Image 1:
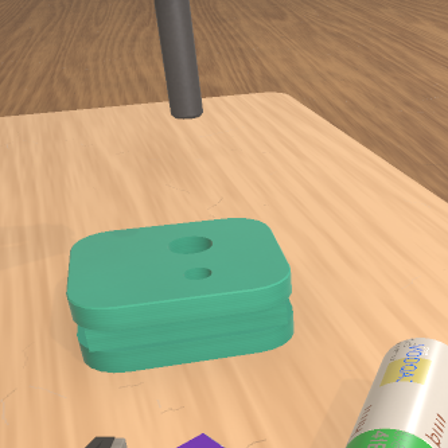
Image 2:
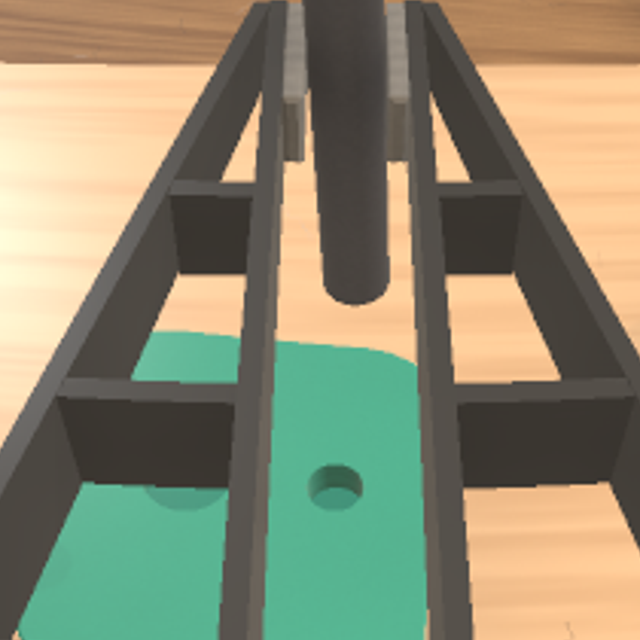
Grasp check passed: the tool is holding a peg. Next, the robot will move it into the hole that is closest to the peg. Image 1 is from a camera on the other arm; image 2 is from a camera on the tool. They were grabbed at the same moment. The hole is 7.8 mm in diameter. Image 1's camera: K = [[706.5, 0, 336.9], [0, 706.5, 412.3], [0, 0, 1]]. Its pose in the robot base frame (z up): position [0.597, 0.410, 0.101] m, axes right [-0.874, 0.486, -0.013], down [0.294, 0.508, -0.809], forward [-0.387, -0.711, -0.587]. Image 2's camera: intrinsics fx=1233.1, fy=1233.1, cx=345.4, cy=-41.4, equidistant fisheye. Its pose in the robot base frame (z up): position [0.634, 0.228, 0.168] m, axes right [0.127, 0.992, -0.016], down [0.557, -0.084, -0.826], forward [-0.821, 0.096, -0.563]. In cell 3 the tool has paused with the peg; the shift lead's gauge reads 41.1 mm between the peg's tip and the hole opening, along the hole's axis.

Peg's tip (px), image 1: (187, 116)
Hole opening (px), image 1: (197, 273)
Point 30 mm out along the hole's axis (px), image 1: (181, 161)
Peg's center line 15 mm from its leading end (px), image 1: (177, 45)
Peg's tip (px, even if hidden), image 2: (356, 284)
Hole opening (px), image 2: (335, 487)
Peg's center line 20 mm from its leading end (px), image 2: (350, 158)
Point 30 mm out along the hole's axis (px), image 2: (329, 358)
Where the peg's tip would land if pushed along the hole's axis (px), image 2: (359, 473)
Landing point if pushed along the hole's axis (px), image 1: (208, 277)
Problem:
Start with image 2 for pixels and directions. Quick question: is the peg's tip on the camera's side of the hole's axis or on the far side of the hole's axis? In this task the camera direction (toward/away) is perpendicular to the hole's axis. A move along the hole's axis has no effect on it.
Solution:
Far side
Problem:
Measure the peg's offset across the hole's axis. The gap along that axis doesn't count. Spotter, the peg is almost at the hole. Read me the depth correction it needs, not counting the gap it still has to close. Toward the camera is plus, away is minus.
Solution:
+2.1 mm
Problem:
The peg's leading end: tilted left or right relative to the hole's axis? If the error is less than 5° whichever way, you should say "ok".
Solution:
ok
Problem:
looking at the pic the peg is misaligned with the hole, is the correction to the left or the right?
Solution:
to the left
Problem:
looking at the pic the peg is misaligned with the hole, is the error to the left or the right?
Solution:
to the right
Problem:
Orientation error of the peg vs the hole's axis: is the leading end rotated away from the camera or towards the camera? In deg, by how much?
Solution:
0°
